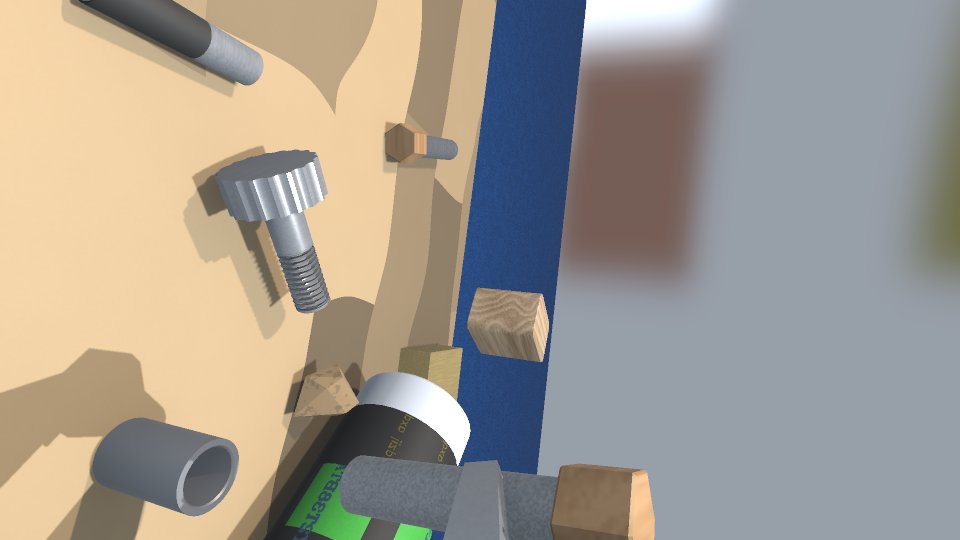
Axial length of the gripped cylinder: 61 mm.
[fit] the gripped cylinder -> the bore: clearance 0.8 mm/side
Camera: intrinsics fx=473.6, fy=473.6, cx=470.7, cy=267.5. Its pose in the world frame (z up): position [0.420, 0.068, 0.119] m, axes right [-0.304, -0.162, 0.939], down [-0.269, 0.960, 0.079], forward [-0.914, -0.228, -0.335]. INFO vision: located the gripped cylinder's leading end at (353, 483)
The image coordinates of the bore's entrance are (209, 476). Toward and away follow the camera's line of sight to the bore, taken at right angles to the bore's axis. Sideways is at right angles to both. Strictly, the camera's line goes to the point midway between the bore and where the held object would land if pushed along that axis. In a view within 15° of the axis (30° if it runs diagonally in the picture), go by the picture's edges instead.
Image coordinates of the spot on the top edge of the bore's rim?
(223, 447)

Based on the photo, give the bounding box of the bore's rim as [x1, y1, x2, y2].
[184, 446, 232, 507]

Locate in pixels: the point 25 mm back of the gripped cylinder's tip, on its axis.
(449, 497)

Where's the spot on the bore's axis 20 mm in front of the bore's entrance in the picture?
(277, 496)

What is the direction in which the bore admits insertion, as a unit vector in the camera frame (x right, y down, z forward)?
[-0.94, -0.08, 0.34]

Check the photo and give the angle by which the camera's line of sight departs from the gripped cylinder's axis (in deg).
48

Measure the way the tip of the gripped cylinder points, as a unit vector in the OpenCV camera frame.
[-0.87, 0.11, 0.49]

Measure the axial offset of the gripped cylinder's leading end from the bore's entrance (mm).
36.2

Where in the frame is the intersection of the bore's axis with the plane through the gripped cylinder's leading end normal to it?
(339, 515)

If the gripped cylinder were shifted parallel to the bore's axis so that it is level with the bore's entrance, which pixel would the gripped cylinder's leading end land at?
(226, 449)

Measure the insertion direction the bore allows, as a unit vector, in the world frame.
[0.00, 0.00, -1.00]

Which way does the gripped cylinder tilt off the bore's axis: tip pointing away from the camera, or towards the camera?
Away

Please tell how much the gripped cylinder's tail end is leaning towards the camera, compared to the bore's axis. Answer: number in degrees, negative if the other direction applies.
14

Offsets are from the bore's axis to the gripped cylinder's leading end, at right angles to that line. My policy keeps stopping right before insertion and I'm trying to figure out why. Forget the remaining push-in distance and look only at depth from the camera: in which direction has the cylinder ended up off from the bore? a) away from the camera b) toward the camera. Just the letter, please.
a

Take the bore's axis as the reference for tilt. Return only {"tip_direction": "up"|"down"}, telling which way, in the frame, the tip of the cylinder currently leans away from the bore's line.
{"tip_direction": "down"}

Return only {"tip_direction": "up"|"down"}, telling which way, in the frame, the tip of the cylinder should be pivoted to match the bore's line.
{"tip_direction": "up"}

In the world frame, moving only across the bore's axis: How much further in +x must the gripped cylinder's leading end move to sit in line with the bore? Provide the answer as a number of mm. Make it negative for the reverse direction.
3.0

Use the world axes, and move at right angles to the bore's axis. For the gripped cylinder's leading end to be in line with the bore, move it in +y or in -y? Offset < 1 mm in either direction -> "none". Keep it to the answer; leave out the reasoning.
+y

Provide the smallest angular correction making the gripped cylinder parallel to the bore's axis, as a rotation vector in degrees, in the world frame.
[-8, -12, 0]

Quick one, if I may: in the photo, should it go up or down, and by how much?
Down, 6.5 mm

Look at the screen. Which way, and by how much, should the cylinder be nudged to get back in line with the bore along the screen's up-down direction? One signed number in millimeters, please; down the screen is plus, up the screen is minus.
+6.5 mm

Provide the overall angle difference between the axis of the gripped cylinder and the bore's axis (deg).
14
